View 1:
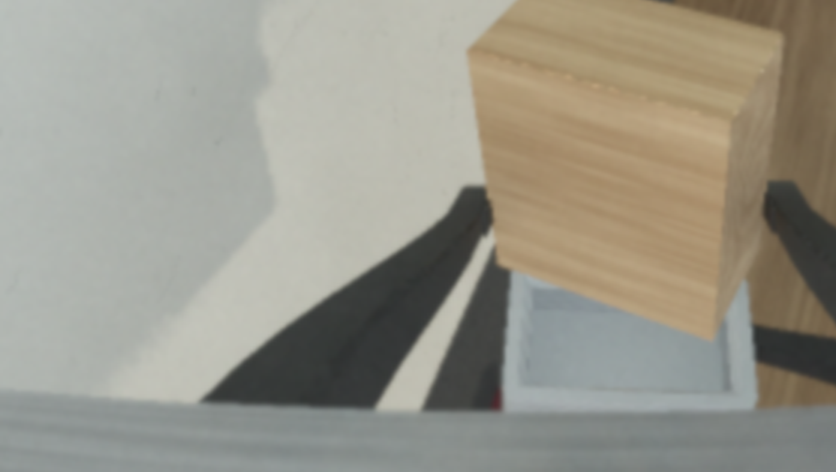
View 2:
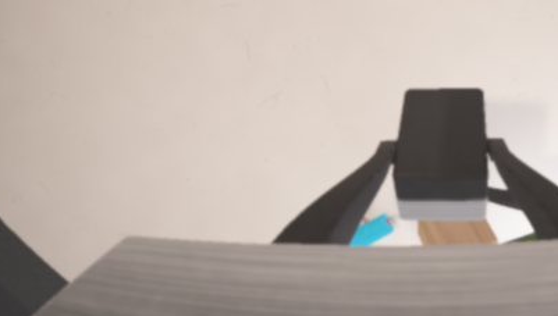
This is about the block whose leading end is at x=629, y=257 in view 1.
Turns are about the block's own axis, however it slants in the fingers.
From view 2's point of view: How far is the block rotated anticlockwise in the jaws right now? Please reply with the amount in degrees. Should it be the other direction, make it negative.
26
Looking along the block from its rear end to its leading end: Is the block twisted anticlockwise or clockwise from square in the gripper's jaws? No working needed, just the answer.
clockwise
